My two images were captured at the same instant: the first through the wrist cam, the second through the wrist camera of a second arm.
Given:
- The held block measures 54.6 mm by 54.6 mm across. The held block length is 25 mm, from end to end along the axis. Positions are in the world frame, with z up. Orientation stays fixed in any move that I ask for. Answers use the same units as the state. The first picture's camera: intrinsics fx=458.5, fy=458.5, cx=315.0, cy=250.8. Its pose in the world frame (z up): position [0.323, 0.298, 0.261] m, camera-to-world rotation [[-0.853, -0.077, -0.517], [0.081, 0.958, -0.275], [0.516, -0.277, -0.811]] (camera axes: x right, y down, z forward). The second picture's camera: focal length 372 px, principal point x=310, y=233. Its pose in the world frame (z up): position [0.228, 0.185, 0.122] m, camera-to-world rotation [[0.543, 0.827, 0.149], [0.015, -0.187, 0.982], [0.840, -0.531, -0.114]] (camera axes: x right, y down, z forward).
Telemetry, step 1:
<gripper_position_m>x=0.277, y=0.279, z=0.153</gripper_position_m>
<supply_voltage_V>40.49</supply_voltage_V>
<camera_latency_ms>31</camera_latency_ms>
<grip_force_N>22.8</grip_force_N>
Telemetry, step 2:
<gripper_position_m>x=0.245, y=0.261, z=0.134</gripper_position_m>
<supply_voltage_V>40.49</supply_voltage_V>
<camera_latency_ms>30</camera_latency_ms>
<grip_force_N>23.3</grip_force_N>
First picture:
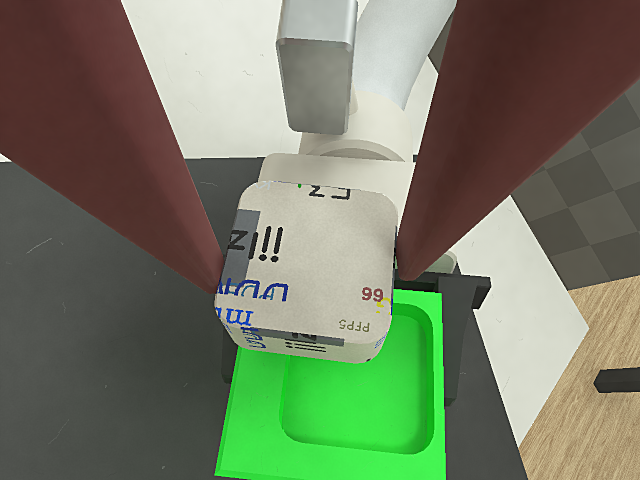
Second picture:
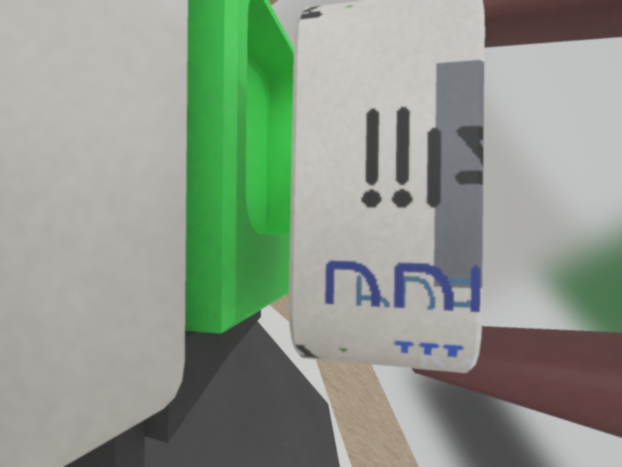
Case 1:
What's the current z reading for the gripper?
0.134 m
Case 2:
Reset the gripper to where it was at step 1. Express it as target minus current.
x=0.032, y=0.018, z=0.019
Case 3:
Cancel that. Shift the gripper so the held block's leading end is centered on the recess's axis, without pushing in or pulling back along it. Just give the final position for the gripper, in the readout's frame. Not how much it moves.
x=0.235, y=0.289, z=0.147
